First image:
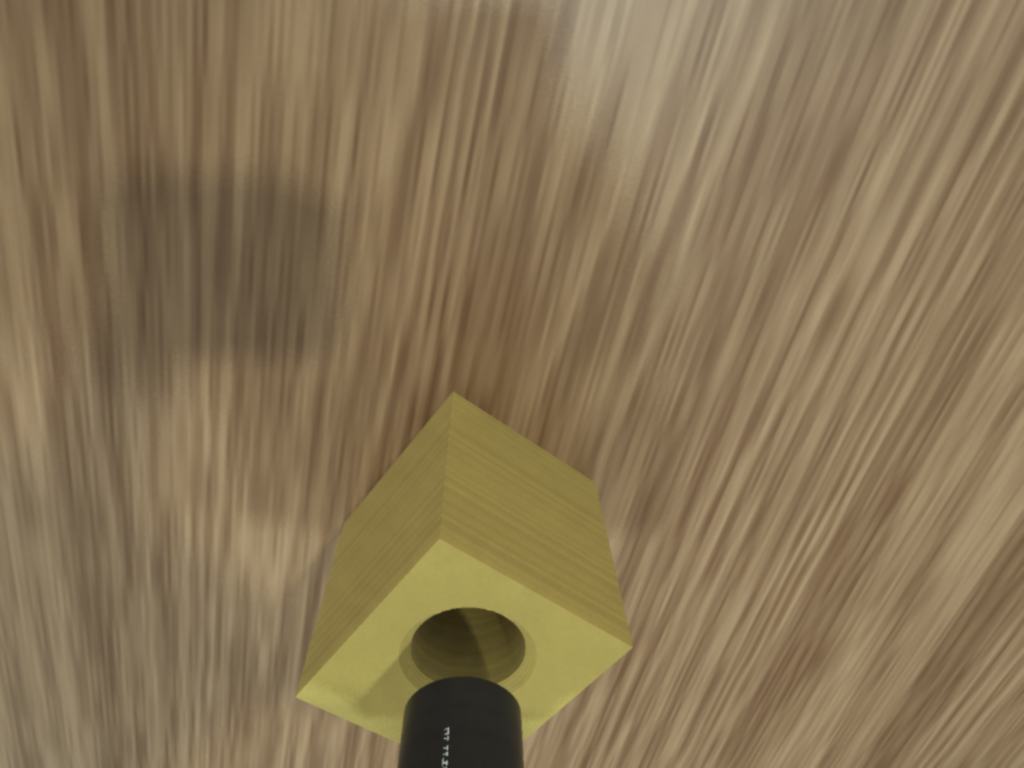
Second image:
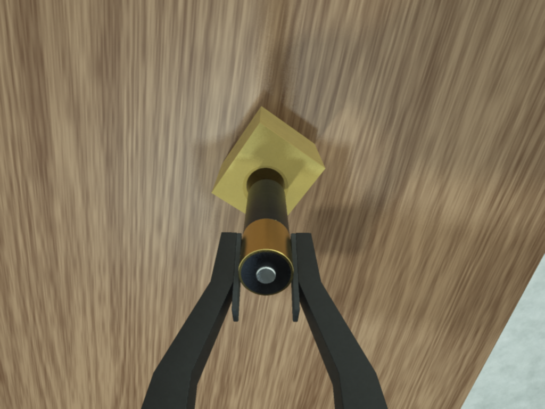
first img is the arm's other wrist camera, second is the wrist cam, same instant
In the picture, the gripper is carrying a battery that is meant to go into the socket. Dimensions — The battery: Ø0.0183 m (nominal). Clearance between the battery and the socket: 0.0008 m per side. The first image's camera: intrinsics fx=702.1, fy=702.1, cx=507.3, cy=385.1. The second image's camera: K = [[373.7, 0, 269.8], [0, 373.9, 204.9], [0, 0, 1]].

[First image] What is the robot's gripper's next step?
It's lined up and straight, so slide it straight in.
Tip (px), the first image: (462, 714)
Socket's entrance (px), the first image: (468, 658)
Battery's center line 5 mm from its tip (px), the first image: (461, 744)
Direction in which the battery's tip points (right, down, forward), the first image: [-0.02, -0.47, 0.88]
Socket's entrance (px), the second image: (265, 187)
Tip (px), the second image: (266, 196)
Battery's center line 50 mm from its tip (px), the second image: (266, 249)
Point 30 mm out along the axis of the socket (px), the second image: (265, 212)
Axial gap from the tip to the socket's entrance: 11.3 mm
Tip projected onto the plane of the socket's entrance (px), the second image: (266, 188)
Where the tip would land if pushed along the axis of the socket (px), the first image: (464, 656)
